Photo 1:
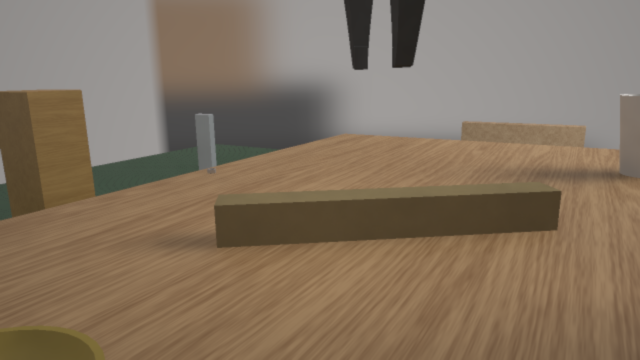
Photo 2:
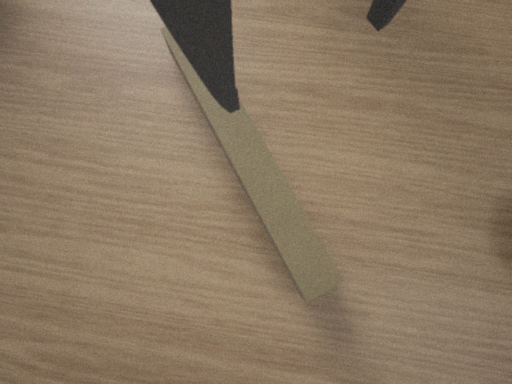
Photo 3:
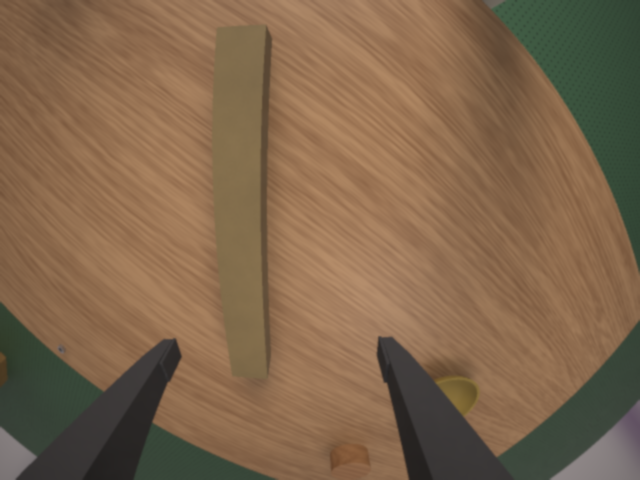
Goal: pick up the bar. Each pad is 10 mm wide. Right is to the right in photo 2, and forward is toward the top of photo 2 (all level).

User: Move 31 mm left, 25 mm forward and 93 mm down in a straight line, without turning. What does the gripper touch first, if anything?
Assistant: Nothing
